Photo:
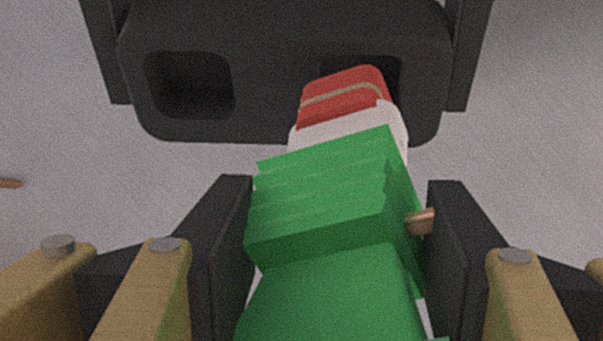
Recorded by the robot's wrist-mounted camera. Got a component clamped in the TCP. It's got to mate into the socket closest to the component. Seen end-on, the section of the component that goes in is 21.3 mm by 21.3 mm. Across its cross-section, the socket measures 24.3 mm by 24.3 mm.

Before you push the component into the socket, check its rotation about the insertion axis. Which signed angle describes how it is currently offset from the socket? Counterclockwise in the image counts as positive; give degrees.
+23°

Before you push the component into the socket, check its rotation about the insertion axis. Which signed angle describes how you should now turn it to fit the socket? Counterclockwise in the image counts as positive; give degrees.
-23°

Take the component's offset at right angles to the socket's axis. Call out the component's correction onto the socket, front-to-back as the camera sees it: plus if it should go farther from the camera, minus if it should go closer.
+4.4 mm

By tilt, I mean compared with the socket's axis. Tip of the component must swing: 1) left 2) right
1

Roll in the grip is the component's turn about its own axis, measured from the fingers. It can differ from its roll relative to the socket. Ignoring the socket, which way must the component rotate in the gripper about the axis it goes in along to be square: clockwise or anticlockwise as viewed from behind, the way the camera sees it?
clockwise

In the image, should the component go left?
No

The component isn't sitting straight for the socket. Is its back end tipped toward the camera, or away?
Toward

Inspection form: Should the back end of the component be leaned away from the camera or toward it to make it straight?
The back end should be leaned 8° away from the camera.

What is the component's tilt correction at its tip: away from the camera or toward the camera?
The tip needs 8° toward the camera.
